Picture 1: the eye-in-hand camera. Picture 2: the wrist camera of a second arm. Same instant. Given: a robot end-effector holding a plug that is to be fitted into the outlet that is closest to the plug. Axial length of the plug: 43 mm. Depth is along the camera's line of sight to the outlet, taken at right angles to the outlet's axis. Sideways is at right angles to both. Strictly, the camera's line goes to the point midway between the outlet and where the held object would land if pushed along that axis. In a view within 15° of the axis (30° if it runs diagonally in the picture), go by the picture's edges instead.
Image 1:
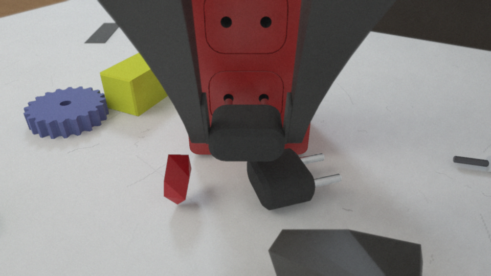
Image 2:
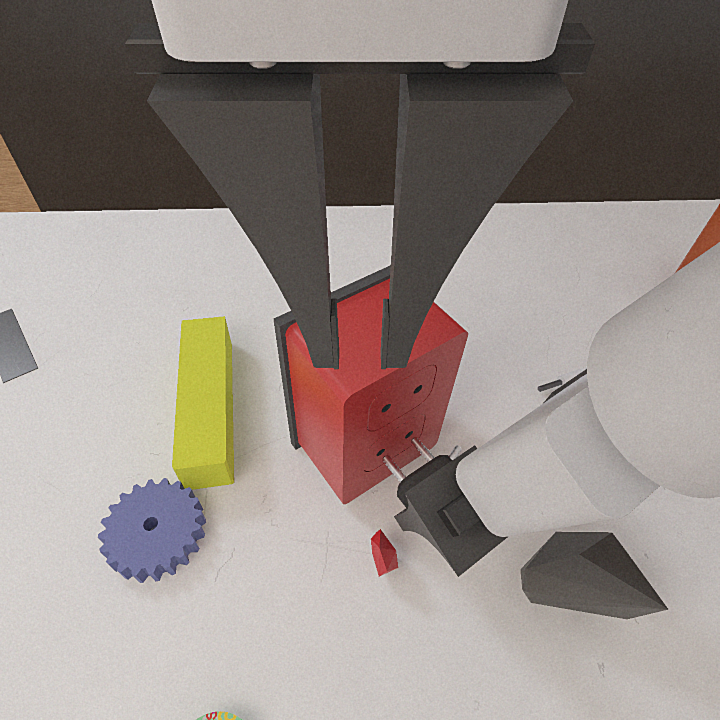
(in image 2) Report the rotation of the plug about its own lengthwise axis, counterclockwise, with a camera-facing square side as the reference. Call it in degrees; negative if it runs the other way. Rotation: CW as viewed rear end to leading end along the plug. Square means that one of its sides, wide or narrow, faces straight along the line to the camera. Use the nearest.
-23.2
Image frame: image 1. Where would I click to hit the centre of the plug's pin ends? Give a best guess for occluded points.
[246, 101]
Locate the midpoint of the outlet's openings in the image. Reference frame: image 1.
[246, 98]
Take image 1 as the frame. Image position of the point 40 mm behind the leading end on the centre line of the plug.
[246, 144]
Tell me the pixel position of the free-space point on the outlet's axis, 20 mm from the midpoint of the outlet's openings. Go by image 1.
[246, 117]
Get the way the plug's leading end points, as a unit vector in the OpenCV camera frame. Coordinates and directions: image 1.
[0.00, -0.55, 0.83]
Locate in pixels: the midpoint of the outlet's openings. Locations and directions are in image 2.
[394, 443]
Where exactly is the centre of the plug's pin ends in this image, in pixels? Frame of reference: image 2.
[399, 448]
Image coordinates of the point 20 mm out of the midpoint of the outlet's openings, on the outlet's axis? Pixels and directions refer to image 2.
[419, 471]
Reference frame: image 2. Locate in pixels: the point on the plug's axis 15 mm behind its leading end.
[417, 469]
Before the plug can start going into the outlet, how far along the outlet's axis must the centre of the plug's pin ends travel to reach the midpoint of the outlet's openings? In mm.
4 mm
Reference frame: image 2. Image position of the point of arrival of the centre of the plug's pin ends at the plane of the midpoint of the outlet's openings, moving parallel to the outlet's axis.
[395, 443]
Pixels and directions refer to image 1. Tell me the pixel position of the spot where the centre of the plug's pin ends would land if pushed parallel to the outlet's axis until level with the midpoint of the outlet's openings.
[246, 98]
